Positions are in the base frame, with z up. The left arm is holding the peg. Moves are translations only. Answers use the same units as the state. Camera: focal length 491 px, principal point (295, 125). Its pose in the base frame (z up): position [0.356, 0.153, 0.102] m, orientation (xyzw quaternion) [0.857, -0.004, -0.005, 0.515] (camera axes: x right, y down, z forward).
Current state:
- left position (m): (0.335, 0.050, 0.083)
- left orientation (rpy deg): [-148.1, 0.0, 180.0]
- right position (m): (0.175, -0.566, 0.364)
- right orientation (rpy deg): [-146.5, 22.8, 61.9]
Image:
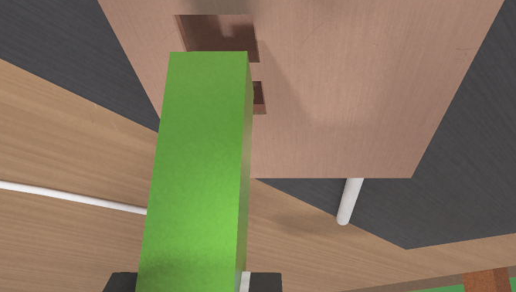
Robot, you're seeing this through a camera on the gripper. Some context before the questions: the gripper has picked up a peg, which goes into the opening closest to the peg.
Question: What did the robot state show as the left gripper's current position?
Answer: (0.335, 0.050, 0.083)
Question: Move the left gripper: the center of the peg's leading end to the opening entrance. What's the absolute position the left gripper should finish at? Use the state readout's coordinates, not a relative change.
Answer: (0.335, 0.050, 0.073)
